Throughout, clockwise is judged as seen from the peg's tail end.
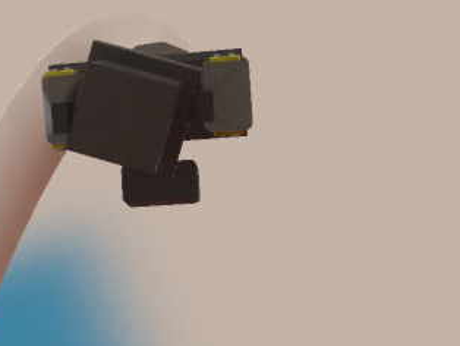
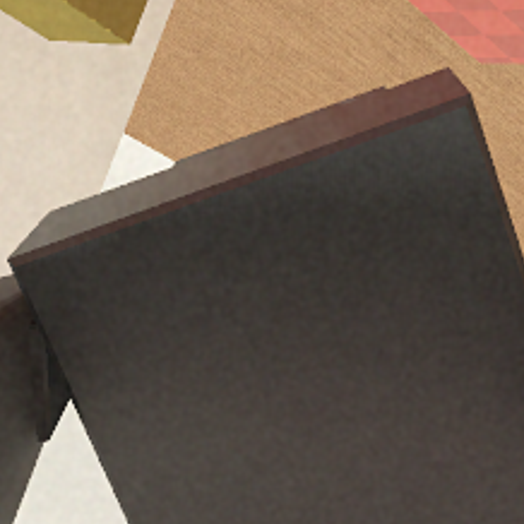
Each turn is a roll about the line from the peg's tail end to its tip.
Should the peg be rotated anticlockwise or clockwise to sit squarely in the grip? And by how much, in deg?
20° clockwise
